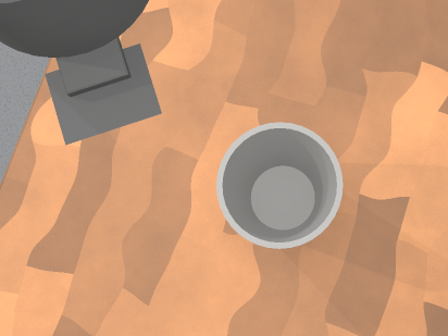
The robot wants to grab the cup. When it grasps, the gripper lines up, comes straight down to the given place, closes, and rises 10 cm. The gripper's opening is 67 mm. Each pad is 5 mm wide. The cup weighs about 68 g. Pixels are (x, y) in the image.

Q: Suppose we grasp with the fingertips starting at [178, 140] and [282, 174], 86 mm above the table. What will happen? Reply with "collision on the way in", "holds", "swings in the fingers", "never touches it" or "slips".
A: holds
